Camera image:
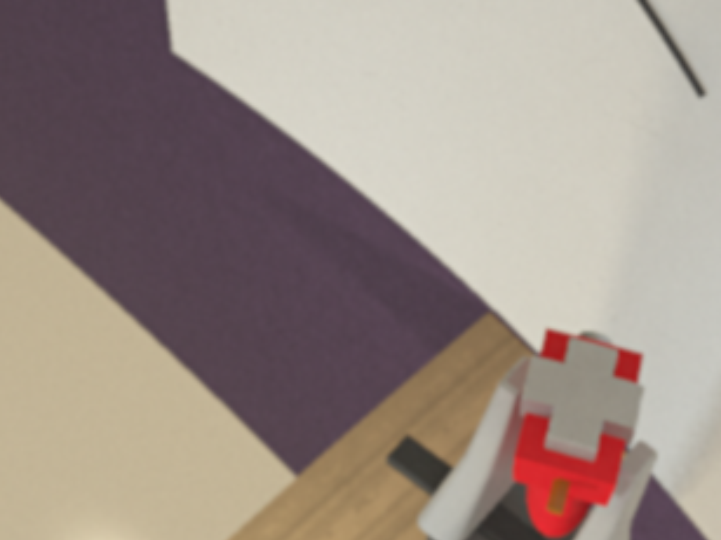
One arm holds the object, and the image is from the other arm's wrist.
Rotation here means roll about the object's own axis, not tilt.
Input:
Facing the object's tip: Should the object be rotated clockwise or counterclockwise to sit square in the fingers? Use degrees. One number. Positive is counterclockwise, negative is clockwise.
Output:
-23

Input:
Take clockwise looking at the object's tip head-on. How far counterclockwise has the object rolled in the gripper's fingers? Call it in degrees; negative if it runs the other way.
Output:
23

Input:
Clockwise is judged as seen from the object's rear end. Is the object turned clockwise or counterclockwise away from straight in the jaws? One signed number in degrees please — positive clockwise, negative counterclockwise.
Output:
23

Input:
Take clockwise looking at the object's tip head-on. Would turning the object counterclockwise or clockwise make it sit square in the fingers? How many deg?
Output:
23 degrees clockwise
